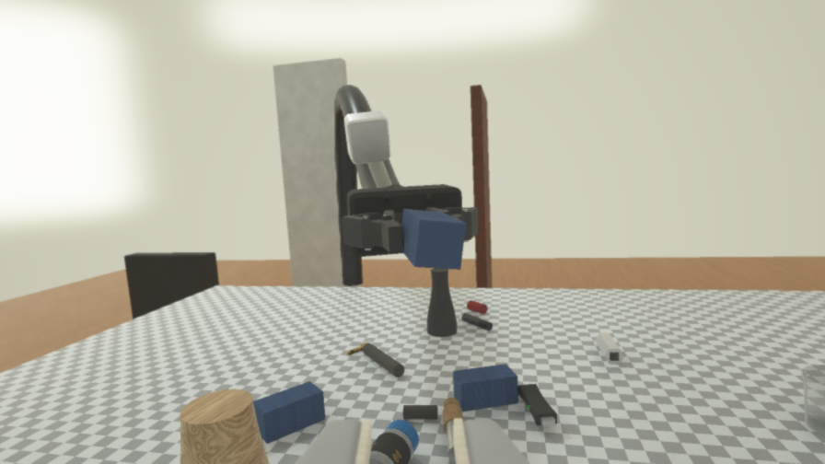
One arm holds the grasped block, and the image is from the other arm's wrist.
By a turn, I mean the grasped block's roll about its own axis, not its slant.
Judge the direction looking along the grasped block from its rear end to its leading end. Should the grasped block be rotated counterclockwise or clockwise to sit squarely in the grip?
clockwise
